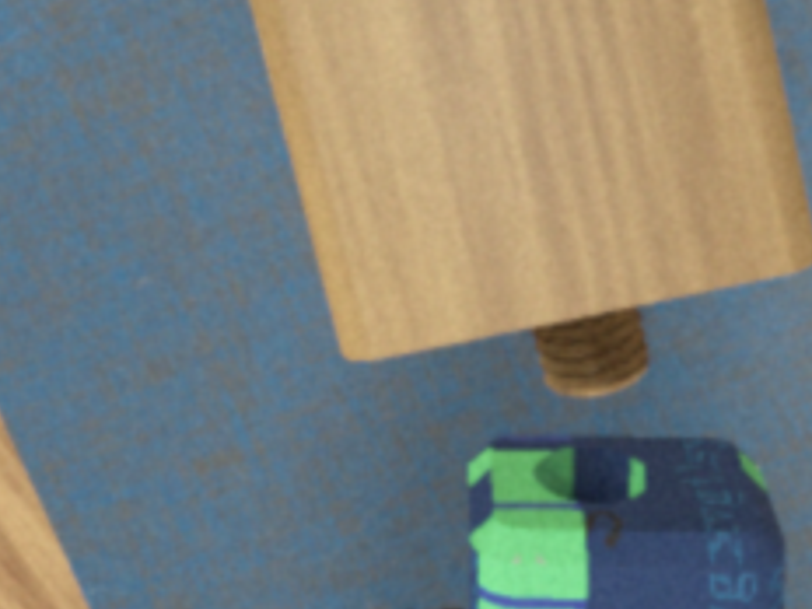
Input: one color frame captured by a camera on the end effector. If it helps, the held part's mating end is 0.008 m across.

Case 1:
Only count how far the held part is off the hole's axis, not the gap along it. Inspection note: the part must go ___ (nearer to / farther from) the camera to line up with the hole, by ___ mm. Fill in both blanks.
Farther from, 3.9 mm
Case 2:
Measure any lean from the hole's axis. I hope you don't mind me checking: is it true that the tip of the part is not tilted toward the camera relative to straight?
Yes
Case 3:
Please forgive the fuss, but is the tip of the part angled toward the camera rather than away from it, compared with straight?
No
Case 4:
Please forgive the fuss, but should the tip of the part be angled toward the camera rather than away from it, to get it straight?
Yes
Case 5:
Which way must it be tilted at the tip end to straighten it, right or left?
left
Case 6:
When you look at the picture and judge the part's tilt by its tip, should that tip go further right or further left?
The tip should go further left.
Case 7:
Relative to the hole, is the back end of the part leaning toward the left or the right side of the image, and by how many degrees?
Toward the left side, 13 degrees
